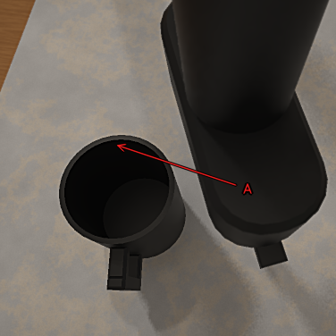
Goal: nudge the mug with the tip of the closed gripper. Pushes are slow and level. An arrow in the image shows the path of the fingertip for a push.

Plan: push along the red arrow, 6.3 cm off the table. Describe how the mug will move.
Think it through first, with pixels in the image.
The push goes from (235, 185) to (117, 145).
In the image, it goes mostly left.
The center of mass is at (133, 213). Projected to the push's height, it's at (122, 202).
The push's line passes above the center of mass.
Pushing left, above the center of mass, turns it counterclockwise.
Answer: It slides, and turns counterclockwise by about 35° (seen from above).
